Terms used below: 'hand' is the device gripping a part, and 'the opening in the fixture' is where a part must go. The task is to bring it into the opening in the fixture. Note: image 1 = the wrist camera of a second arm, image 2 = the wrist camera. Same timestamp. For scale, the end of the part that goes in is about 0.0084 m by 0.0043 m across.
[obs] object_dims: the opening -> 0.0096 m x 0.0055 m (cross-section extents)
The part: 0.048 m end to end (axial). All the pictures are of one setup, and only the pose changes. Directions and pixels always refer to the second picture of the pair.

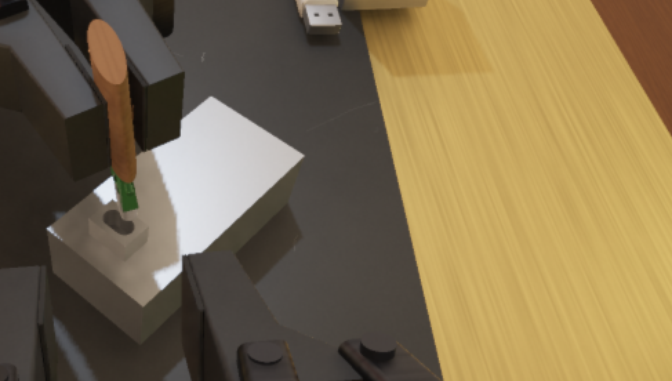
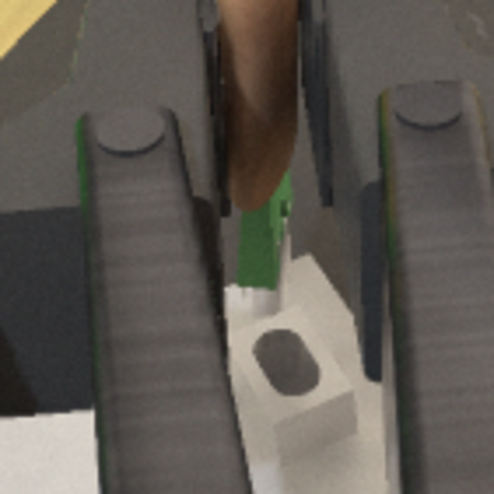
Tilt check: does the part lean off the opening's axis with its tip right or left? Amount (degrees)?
Left, 4.9°

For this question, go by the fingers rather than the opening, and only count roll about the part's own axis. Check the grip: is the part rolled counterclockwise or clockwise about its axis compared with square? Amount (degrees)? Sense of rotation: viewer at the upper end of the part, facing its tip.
Clockwise, 13.2°

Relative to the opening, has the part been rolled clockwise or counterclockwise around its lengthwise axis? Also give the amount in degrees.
Clockwise, 33.0°

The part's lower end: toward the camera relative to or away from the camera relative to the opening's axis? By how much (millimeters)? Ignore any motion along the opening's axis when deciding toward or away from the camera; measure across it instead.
Away, 3 mm
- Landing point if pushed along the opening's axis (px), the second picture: x=275, y=343

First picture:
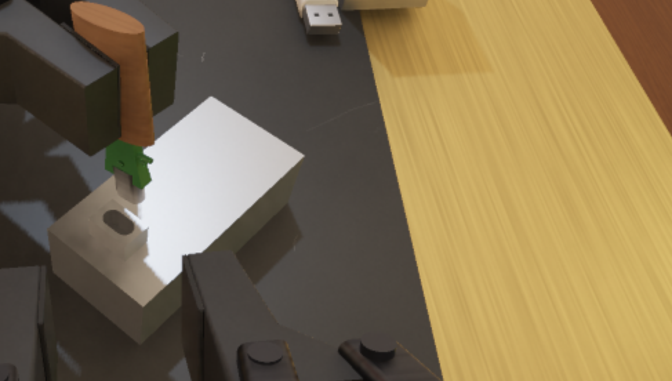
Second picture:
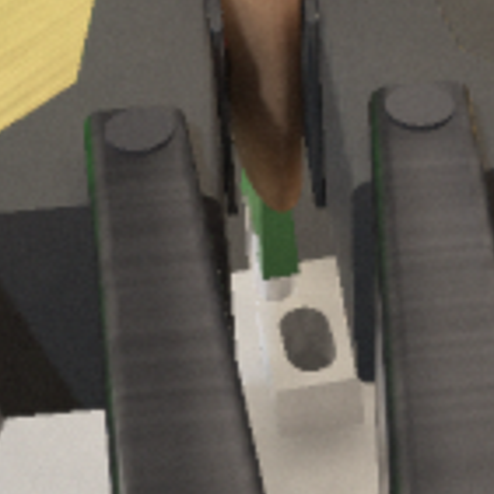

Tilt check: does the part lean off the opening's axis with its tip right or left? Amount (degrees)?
Left, 1.1°

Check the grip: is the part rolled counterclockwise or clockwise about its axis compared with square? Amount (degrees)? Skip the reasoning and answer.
Counterclockwise, 6.3°

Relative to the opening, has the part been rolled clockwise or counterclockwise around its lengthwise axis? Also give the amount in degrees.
Counterclockwise, 0.8°

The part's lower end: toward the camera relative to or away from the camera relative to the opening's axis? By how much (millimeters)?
Away, 1 mm
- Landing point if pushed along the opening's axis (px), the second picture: x=276, y=335

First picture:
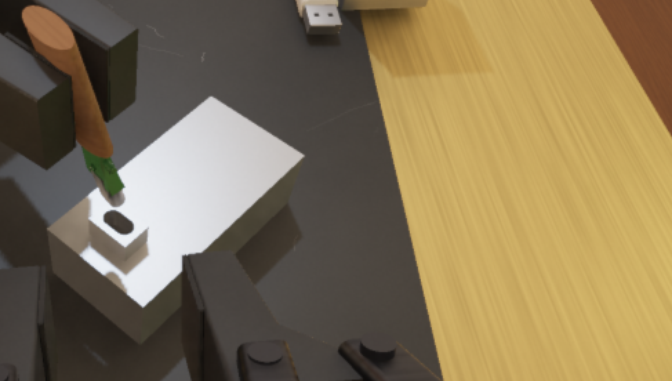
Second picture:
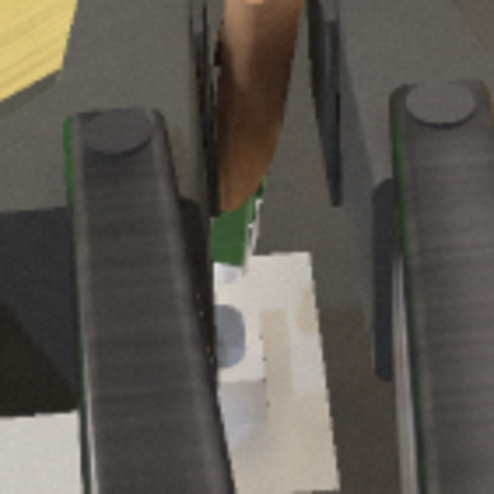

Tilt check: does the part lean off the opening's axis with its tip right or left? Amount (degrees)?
Left, 7.0°

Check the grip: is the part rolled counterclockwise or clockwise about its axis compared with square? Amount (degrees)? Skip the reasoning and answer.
Clockwise, 17.0°

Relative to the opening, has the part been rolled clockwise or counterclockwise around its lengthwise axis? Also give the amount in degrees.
Clockwise, 15.5°

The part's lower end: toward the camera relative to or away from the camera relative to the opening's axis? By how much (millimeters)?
0 mm
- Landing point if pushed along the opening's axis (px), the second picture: x=239, y=334

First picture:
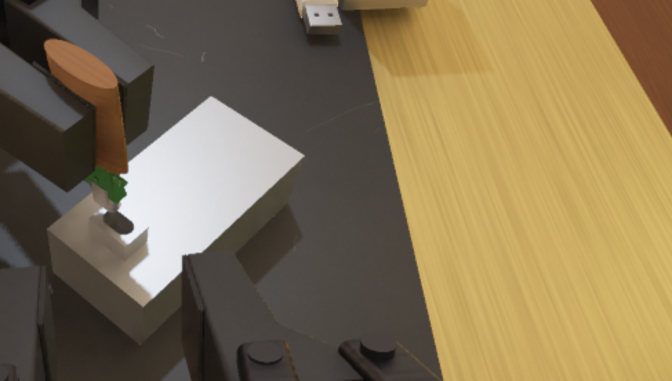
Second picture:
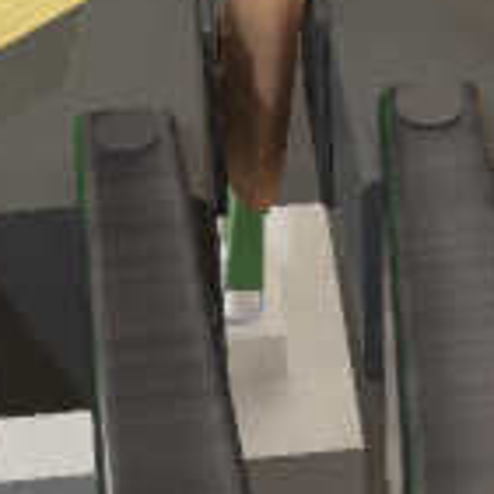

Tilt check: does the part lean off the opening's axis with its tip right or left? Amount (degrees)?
Left, 7.3°

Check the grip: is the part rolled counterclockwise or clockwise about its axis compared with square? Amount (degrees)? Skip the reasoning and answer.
Clockwise, 0.1°

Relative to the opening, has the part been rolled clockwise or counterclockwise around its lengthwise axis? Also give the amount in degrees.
0.0°

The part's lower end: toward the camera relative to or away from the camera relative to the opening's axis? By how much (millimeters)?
Toward, 4 mm
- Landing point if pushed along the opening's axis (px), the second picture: x=239, y=321

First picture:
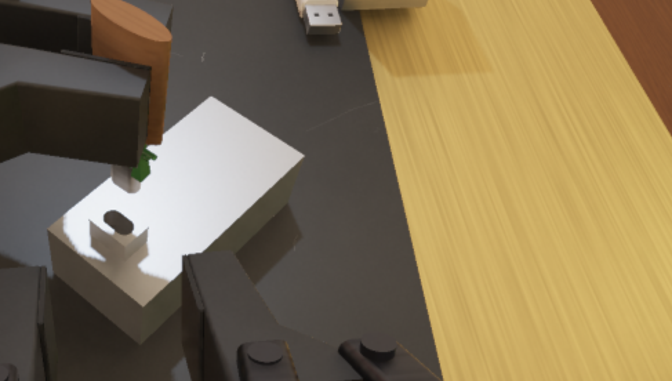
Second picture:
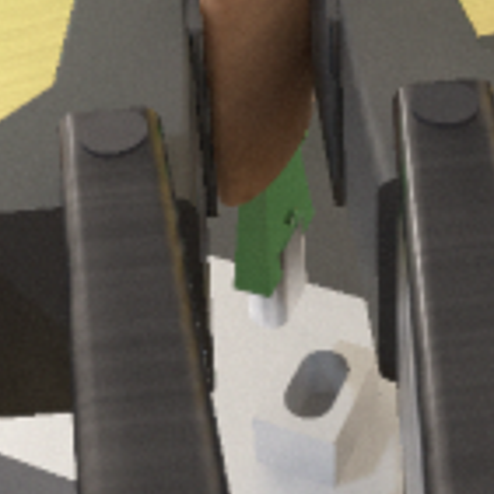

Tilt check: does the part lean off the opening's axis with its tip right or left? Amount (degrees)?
0.0°

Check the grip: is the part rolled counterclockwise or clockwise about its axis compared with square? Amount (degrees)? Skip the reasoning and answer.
Clockwise, 25.7°

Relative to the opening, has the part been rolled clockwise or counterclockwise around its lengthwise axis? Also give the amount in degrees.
Counterclockwise, 2.7°

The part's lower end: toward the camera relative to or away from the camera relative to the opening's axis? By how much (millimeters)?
Away, 1 mm
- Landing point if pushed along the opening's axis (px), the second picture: x=283, y=380
